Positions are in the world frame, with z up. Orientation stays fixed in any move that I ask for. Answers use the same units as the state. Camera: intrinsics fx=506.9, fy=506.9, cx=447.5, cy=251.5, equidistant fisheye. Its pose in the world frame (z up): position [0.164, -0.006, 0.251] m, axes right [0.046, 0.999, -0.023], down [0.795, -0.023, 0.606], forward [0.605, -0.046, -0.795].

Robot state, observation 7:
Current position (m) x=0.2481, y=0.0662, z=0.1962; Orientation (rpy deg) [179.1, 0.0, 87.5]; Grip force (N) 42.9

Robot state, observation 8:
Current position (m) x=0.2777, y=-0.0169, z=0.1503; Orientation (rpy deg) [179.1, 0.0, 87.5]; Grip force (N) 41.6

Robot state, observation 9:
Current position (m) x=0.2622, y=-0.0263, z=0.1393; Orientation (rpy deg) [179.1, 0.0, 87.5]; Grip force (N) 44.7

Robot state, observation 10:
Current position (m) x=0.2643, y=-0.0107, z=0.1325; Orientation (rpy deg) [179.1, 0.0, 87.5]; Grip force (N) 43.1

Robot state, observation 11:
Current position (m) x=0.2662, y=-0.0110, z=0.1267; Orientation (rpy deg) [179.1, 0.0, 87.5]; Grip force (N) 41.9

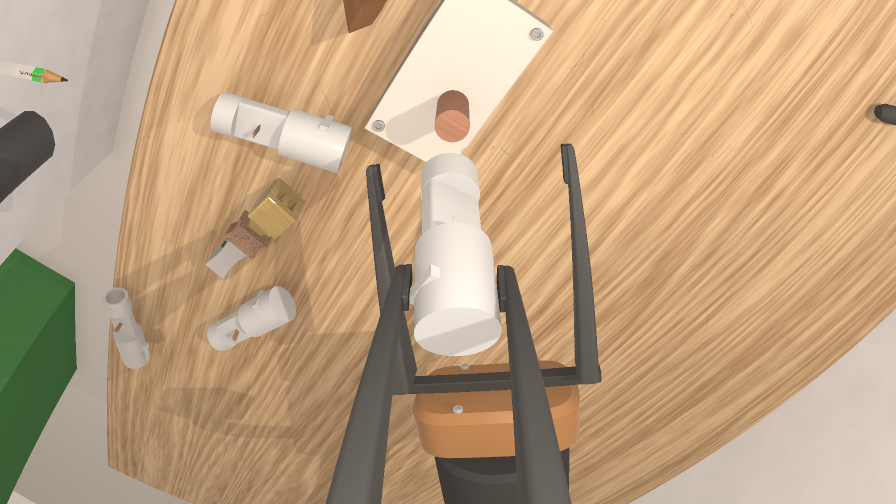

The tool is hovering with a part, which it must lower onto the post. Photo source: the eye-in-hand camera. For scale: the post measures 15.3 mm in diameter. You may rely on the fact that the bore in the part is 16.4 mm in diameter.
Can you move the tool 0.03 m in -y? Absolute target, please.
x=0.2662, y=-0.0410, z=0.1267

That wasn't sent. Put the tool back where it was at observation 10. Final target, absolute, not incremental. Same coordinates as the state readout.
x=0.2643, y=-0.0107, z=0.1325
